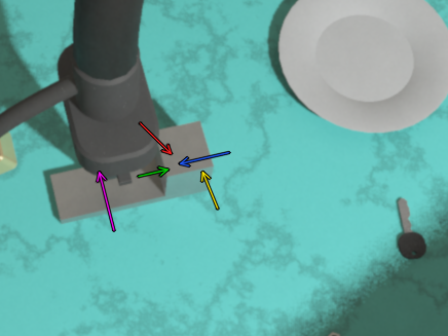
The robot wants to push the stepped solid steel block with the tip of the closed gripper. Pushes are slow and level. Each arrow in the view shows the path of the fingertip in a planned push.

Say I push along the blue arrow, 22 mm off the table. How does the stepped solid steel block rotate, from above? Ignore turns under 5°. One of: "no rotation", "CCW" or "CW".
no rotation

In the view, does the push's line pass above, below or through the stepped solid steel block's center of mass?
Through it

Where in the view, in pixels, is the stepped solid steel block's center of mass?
(158, 169)

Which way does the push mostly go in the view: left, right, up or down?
left

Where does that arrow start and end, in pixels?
From (229, 152) to (180, 163)
